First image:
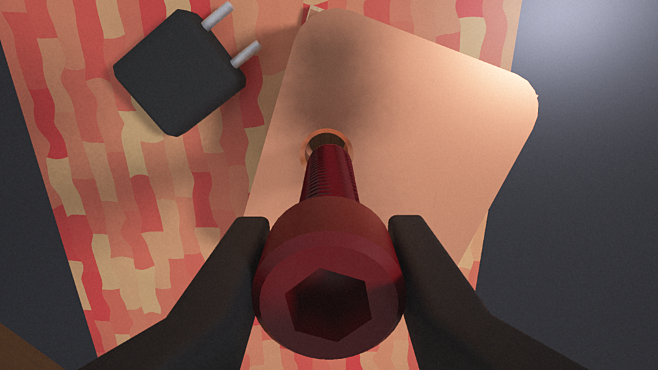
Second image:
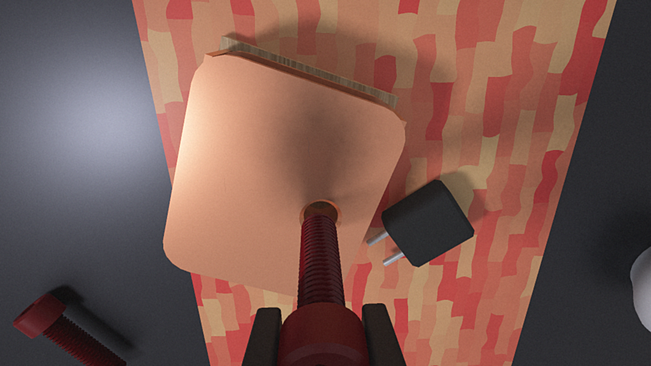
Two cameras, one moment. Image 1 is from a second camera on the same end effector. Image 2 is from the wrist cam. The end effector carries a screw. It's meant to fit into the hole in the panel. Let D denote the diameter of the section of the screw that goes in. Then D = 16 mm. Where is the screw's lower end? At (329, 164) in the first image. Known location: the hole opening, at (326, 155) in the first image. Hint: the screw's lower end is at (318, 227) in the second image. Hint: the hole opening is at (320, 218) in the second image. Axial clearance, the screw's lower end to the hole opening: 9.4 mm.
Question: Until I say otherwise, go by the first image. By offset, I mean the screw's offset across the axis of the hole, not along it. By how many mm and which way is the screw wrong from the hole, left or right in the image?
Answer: 1.2 mm right
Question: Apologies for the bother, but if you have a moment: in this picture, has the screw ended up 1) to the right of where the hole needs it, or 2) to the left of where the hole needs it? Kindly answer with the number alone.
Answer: 1
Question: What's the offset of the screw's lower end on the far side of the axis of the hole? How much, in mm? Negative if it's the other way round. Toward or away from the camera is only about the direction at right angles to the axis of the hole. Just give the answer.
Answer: 0.8
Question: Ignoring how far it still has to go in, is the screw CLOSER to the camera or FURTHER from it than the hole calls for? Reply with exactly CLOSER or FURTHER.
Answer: FURTHER
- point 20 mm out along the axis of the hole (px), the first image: (326, 171)
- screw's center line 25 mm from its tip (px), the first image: (329, 189)
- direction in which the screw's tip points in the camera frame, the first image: [0.00, -0.35, 0.94]
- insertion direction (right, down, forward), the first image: [0.00, -0.35, 0.94]
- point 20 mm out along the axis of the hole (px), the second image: (321, 242)
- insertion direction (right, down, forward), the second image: [-0.03, -0.41, 0.91]
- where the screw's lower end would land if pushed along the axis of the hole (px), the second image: (318, 217)
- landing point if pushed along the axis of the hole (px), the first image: (329, 157)
